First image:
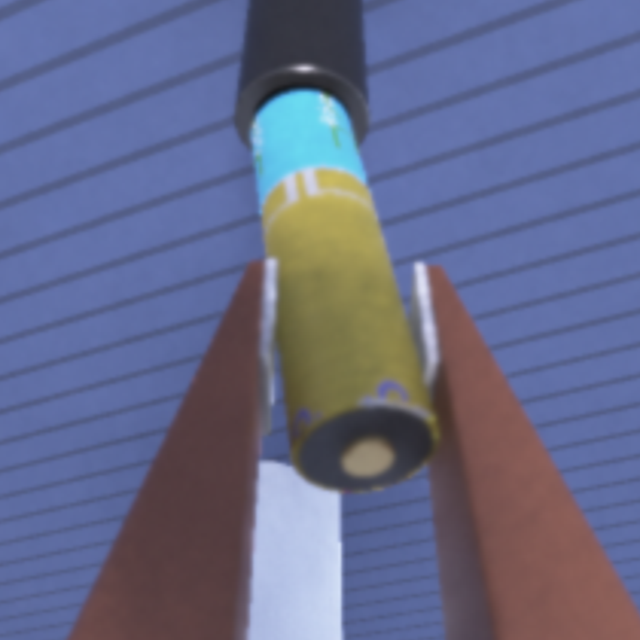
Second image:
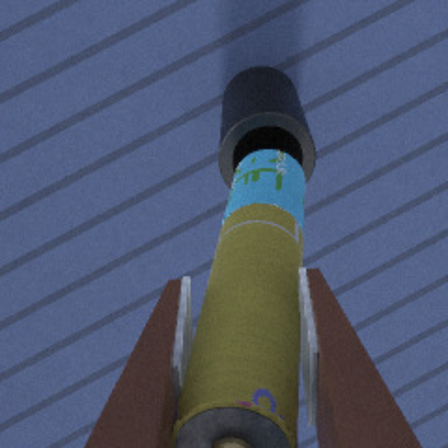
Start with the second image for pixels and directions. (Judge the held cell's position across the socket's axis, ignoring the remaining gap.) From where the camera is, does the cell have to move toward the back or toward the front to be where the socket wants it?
front

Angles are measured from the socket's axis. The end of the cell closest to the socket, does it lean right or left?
It leans right.

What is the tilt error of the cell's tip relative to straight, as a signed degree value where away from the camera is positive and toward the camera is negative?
-5°

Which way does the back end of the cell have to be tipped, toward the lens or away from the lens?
Toward the lens
